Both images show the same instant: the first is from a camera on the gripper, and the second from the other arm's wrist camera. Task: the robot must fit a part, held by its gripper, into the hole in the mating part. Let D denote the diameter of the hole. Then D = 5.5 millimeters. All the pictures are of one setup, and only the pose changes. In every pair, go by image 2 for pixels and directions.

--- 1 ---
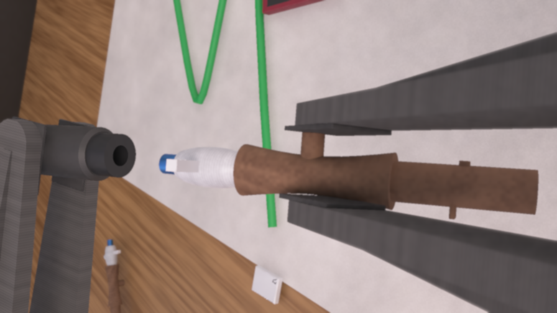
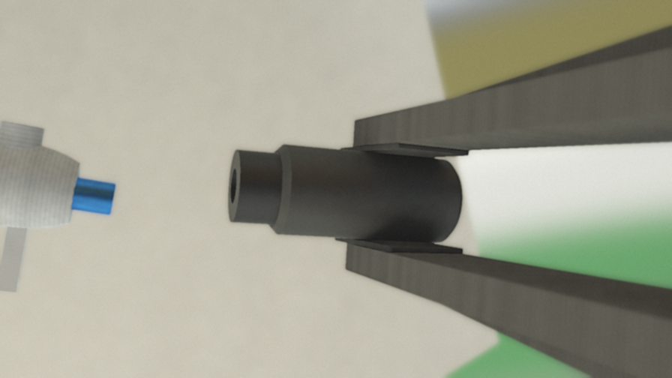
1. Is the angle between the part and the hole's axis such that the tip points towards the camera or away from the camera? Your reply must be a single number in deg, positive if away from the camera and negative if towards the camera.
0
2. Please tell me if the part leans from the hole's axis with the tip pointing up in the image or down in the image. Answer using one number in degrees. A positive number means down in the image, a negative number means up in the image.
6
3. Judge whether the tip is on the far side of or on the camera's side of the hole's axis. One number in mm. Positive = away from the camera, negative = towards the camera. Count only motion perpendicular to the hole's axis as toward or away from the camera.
-0.7

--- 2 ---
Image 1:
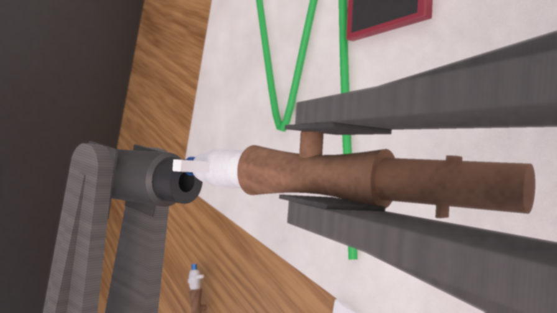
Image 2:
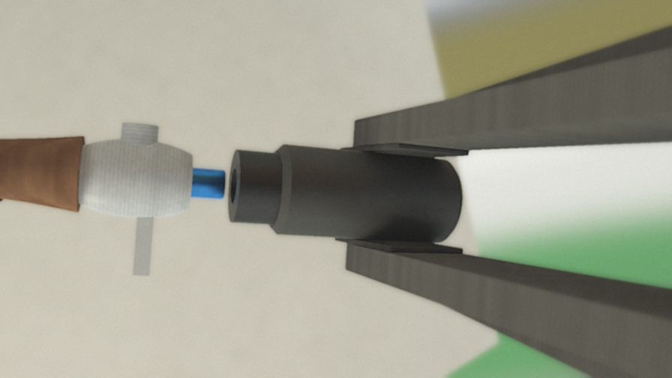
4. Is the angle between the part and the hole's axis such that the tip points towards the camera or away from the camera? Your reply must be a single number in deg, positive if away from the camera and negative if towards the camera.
-1
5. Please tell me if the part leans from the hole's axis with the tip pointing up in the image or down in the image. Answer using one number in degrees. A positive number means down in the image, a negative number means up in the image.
0
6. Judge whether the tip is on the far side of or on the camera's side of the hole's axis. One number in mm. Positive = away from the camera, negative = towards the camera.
4.2

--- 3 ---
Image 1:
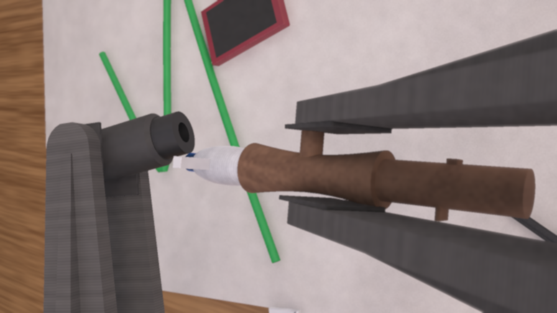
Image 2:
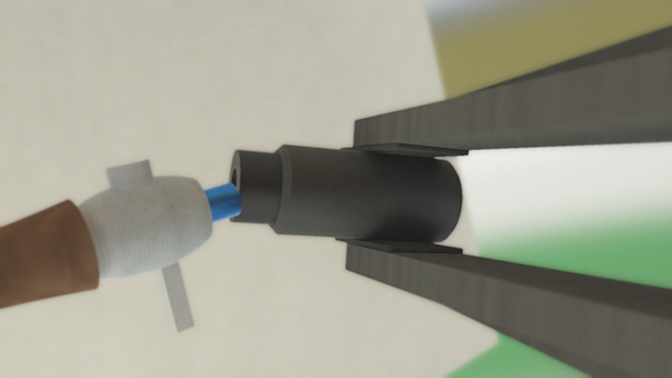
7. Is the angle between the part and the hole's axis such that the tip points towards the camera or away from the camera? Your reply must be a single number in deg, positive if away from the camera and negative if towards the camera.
19
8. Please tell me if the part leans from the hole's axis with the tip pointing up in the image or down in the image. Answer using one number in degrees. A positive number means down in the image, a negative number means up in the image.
-19
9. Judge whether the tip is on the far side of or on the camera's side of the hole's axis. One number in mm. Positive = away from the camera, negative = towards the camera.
-8.4

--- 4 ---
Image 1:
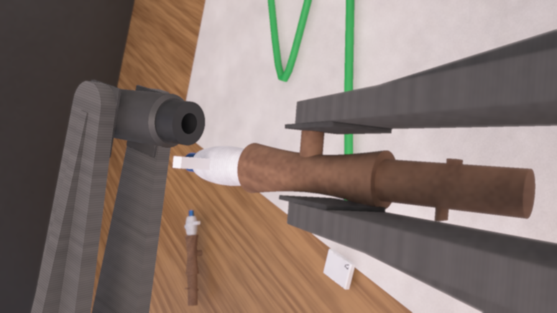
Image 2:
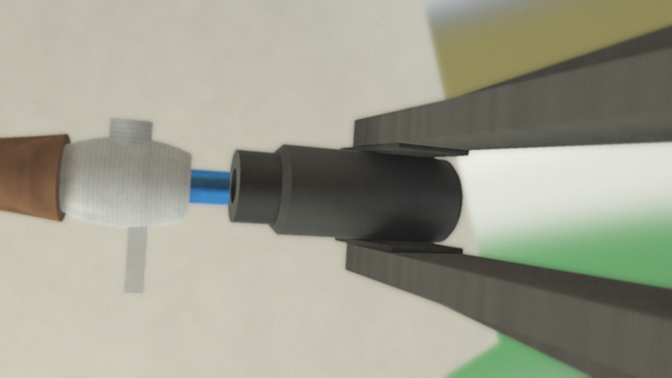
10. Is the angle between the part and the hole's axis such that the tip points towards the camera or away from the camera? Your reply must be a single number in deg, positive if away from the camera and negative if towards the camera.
-4
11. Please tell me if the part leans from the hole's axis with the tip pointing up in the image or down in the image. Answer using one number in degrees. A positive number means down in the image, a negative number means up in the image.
0
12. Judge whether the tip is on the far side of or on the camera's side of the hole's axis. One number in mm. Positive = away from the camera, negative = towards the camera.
-9.7
